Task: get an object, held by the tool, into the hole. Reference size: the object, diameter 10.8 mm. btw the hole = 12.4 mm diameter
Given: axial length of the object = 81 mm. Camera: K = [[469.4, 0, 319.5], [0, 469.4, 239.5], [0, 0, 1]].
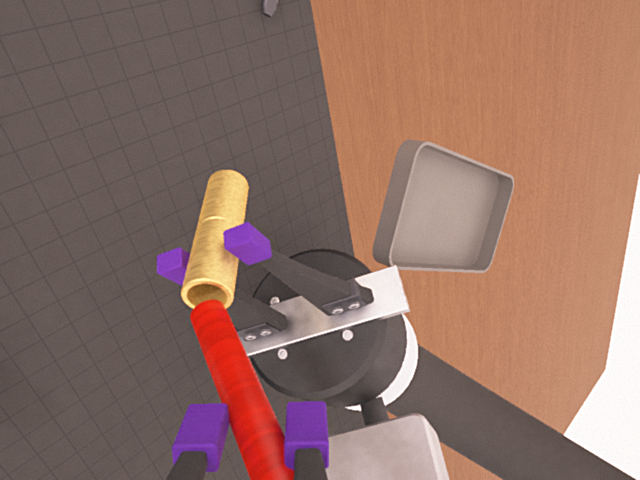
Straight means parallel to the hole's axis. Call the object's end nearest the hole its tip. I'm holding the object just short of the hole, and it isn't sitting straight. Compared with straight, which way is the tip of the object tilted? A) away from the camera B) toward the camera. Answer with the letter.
A
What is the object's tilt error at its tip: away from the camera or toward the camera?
The tip is off by 11° away from the camera.
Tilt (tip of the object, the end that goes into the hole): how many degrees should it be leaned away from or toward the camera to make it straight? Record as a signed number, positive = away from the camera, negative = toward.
-11°
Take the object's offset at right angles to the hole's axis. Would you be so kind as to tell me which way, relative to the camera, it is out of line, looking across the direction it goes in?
Away from the camera
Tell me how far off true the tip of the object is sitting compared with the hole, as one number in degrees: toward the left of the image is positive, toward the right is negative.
23°
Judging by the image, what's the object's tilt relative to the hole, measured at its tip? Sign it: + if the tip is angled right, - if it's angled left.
-23°
